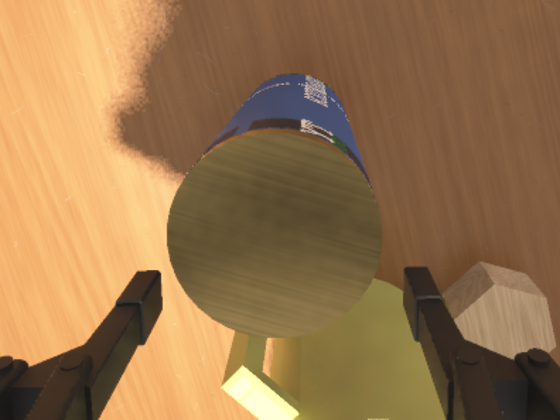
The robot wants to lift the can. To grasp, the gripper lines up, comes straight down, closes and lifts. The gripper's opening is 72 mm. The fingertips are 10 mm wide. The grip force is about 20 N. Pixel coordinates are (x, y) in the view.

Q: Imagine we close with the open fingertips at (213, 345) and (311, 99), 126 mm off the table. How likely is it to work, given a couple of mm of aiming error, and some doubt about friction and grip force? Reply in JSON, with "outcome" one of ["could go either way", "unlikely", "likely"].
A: {"outcome": "likely"}
